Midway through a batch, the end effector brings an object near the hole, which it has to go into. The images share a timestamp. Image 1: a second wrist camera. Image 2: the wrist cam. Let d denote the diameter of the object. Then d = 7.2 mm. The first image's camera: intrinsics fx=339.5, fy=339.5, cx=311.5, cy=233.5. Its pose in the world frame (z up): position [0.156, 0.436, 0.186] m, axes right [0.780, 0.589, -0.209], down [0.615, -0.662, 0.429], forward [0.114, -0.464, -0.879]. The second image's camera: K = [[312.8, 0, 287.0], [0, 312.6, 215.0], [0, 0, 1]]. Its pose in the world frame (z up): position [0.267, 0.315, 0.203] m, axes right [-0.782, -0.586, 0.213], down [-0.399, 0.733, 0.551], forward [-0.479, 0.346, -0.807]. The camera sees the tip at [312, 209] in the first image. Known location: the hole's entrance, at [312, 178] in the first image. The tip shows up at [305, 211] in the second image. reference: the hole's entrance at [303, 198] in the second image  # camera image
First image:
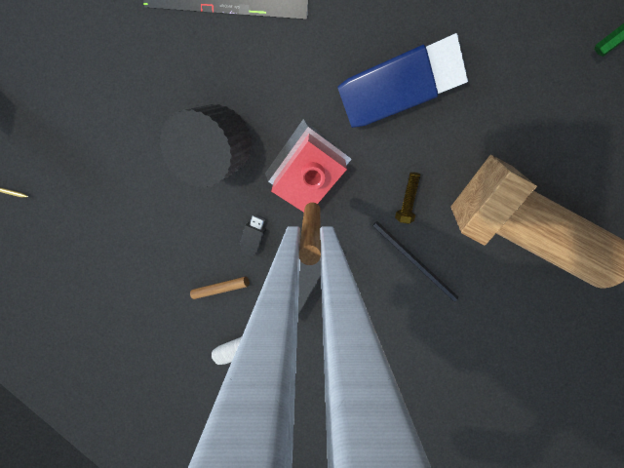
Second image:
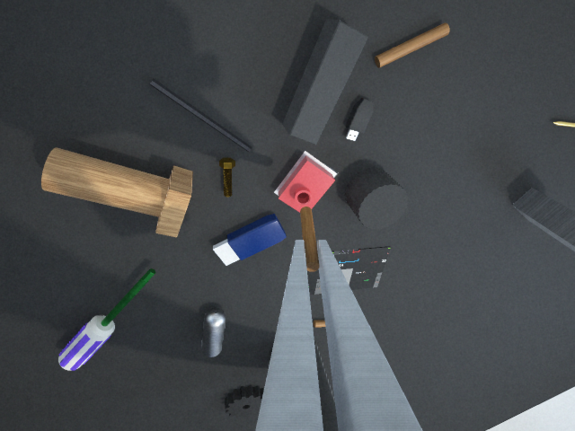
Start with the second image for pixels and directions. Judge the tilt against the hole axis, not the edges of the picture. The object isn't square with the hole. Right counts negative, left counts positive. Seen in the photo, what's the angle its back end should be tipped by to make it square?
-3°
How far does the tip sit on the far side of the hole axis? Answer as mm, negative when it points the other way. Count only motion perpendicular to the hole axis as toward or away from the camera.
-3.1
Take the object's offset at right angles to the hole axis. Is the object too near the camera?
Yes
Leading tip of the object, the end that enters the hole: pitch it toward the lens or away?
Away
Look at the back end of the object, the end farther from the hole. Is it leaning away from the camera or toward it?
Away
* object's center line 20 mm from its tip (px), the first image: [311, 226]
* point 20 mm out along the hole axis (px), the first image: [311, 196]
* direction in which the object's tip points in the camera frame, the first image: [0.02, -0.38, 0.92]
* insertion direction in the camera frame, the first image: [0.03, -0.56, 0.83]
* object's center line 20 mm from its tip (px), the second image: [308, 232]
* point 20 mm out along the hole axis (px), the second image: [305, 210]
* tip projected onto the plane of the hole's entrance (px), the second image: [302, 194]
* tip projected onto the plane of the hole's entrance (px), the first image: [313, 183]
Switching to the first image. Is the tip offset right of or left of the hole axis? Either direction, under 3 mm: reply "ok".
ok
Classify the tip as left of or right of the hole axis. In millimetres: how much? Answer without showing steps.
0.7 mm right
